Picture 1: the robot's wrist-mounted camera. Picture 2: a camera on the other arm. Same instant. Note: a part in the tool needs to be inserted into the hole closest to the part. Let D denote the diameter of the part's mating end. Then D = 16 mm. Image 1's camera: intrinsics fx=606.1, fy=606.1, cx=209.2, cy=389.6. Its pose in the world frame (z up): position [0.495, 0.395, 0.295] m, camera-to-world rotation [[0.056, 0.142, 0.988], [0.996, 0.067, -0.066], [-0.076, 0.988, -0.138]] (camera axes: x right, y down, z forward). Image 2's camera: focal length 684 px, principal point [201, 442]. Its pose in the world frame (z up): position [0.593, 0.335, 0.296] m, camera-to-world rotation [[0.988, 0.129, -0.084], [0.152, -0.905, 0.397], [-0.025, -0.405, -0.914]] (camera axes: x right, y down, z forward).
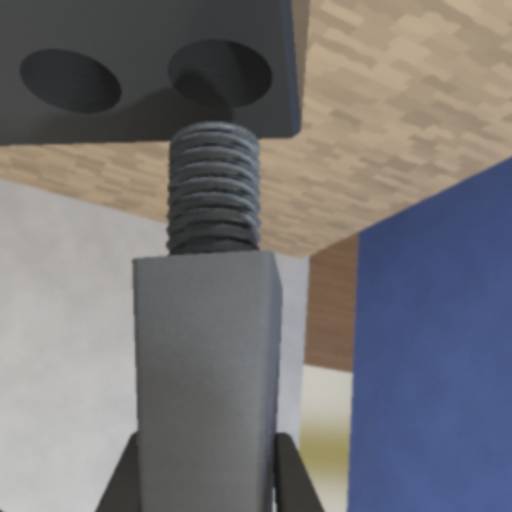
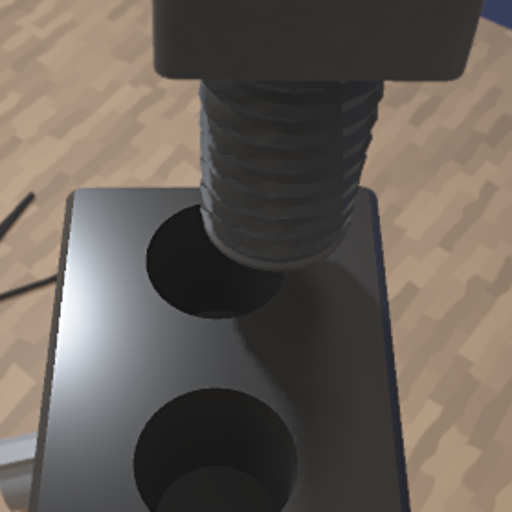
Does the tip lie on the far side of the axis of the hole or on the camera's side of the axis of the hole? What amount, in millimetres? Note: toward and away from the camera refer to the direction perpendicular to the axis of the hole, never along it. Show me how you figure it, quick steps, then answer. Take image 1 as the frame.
Image 1: tip at [214, 145], hole at [219, 76]
Image 2: tip at [274, 218], hole at [217, 258]
Let g be the gap along the axis, d the offset away from image 1's camera, and s the offset to the right in image 1
s ≈ 0.1 mm
In image 1 it looks 10.4 mm out along the axis: 0.82 g + 0.58 d = 10.4
In image 2 it looks 6.1 mm across the axis (right is positive): 0.97 d + 0.24 s = 6.1
Solving: g = 8.3 mm, d = 6.3 mm
=> 6.3 mm to the far side
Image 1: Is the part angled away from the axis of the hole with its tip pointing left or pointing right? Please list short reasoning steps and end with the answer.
Tip at [214, 145]
50 mm back along its center line: [211, 439]
If it were straight, that would be at [187, 438]
The difference has a component of 23.7 px right
At about 6.29 px/mm, that's 23.7 / 6.29 = 3.8 mm
Its back end leans asin(3.8 / 50) = 4° that way, so its tip points left
=> left
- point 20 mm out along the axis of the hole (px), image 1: [209, 193]
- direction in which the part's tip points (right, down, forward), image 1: [0.01, -0.99, 0.13]
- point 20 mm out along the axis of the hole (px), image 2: [216, 117]
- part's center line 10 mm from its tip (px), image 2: [284, 137]
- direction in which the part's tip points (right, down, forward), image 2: [0.01, 0.46, 0.89]
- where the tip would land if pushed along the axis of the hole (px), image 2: [269, 267]
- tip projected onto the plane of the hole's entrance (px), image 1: [218, 100]
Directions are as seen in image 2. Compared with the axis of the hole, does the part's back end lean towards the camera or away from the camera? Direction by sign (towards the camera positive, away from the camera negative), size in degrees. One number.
-4
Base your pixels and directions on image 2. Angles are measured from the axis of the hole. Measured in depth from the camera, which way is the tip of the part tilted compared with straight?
Toward the camera
